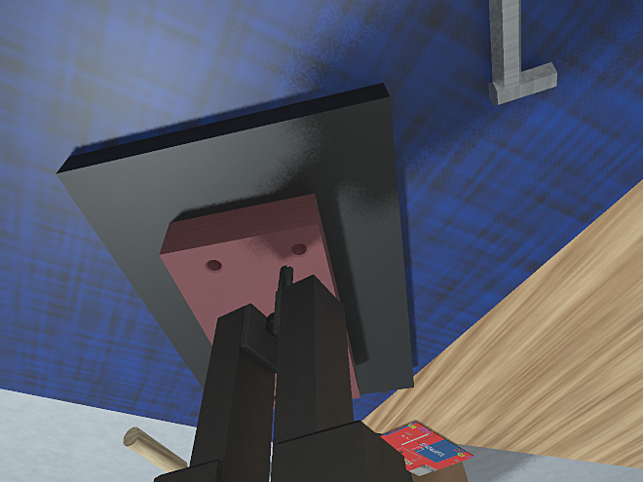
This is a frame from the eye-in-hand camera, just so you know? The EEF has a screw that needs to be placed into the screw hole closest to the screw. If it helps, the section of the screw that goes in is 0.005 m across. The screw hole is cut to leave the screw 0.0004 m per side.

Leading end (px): [286, 270]
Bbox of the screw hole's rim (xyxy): [291, 245, 306, 256]
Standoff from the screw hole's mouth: 0.0117 m
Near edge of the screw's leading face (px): [286, 265]
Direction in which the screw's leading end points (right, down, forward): [0.07, -0.66, 0.75]
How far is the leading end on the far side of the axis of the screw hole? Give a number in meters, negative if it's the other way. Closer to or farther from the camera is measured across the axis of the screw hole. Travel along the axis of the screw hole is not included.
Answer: -0.0015
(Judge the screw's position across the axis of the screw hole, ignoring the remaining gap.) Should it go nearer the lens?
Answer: No
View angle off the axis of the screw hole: 42°
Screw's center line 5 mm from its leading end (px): [285, 280]
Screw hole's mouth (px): [299, 250]
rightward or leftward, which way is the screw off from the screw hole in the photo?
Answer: leftward
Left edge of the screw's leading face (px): [280, 269]
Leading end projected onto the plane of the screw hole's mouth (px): [286, 248]
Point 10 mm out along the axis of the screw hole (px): [300, 269]
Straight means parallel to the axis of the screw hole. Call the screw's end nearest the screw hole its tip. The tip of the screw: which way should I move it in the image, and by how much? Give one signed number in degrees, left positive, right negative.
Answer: 4°
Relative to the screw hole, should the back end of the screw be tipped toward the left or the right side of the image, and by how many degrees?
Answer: Toward the right side, 4 degrees
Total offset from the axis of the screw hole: 0.0050 m
